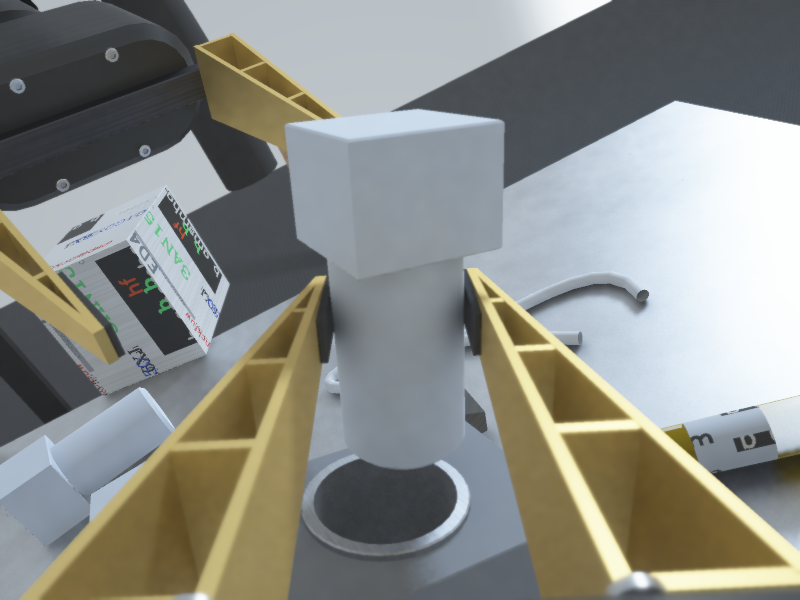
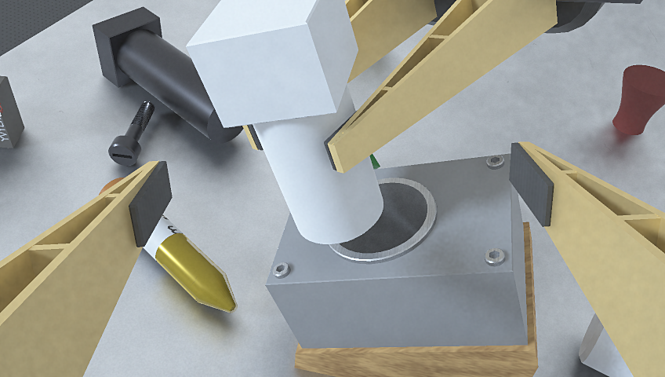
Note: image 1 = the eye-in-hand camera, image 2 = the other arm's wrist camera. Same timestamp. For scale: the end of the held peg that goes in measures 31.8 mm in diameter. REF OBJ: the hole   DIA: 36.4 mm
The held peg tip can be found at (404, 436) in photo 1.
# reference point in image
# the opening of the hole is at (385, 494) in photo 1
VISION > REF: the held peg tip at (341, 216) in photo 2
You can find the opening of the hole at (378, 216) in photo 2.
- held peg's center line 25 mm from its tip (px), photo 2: (320, 160)
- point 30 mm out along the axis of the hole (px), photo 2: (355, 153)
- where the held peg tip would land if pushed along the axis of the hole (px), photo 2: (348, 233)
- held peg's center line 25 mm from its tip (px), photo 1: (400, 352)
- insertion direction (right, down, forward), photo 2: [0.31, 0.73, 0.61]
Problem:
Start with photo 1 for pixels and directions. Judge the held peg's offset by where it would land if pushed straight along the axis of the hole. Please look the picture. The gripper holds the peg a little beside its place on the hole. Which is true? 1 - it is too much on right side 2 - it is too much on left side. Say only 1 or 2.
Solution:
1
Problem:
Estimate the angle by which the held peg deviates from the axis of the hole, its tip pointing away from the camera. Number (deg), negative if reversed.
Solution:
2
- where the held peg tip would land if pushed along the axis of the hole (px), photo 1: (406, 466)
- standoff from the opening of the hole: 9 mm
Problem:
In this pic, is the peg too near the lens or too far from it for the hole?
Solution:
Too far
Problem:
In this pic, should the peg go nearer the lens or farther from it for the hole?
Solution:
Nearer
